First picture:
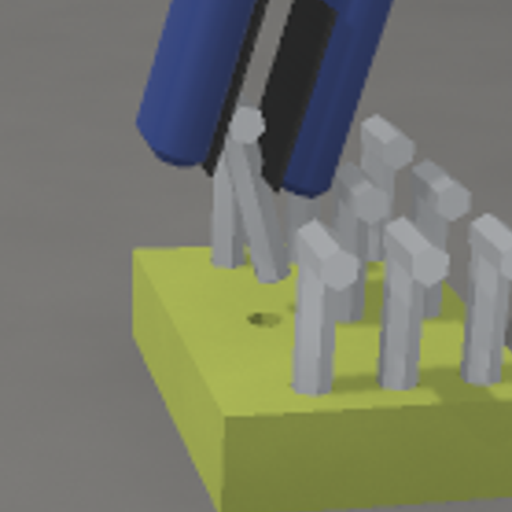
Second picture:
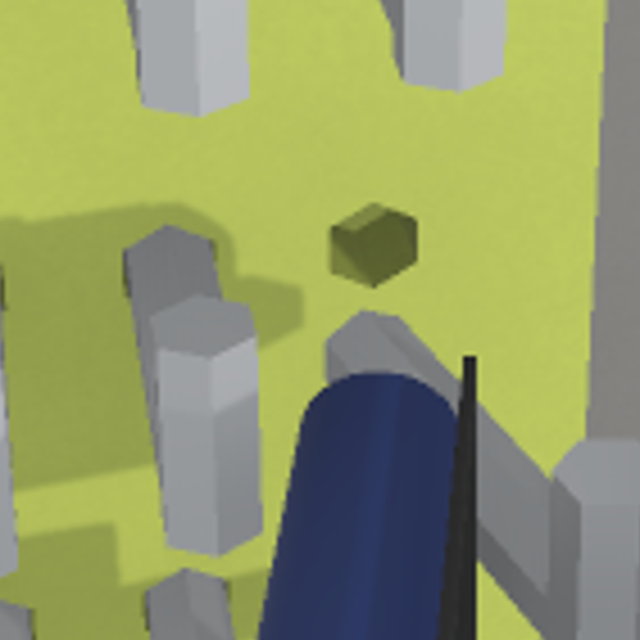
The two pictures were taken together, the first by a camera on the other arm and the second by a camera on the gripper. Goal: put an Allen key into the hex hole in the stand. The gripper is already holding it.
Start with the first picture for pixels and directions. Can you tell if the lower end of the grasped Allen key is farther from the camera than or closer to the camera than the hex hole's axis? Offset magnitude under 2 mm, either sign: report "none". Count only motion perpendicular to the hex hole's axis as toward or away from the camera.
Farther
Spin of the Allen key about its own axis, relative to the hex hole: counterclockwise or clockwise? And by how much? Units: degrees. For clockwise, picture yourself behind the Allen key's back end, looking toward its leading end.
Counterclockwise, 1°
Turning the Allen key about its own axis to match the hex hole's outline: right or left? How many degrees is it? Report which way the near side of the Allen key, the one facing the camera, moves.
Left, 1°
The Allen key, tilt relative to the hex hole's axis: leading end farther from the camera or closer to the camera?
Farther
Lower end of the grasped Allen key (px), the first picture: (274, 277)
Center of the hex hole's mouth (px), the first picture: (266, 319)
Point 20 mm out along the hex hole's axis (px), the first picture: (271, 212)
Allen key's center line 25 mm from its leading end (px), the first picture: (240, 148)
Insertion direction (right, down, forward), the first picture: [-0.04, 0.92, 0.40]
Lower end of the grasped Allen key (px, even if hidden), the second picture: (360, 345)
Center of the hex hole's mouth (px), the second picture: (373, 245)
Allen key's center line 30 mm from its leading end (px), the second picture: (582, 597)
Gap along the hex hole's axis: 6.5 mm
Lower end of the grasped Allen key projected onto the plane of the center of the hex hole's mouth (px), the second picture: (344, 295)
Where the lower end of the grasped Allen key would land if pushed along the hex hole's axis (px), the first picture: (272, 310)
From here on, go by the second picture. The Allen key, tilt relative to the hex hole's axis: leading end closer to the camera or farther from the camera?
Closer
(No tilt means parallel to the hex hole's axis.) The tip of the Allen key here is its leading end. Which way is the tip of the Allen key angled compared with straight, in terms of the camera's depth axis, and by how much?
Toward the camera, 5°
